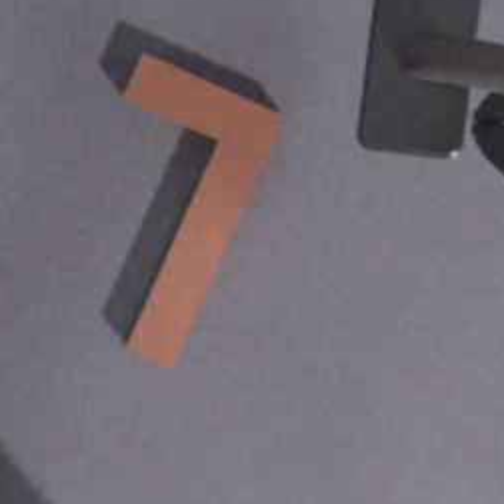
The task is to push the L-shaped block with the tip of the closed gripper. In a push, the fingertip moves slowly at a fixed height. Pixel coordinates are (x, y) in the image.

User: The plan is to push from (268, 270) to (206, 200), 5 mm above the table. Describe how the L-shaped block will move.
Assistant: It slides along with almost no turn.
